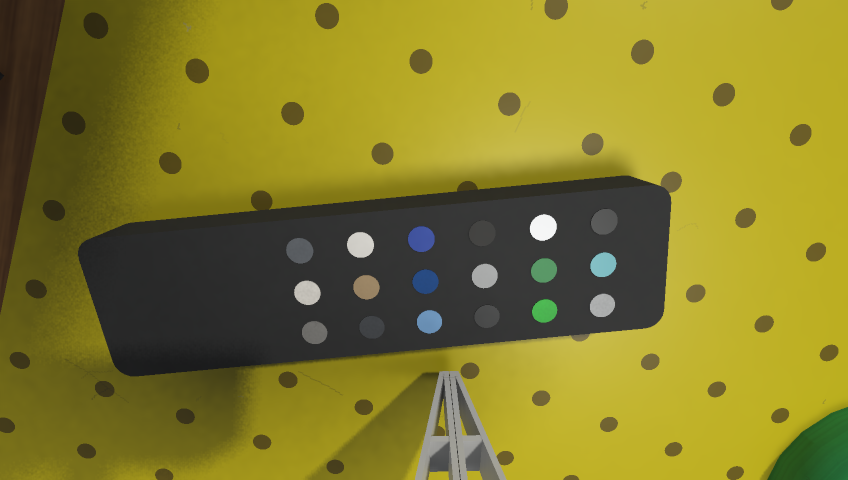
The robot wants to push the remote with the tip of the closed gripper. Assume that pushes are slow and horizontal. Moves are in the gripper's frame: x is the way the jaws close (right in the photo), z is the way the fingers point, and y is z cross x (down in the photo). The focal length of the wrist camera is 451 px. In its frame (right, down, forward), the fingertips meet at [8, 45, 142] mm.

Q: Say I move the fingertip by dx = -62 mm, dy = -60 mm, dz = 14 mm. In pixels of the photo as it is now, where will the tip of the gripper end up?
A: [224, 191]

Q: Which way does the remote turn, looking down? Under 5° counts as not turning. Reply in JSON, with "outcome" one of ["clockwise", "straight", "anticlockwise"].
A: {"outcome": "clockwise"}
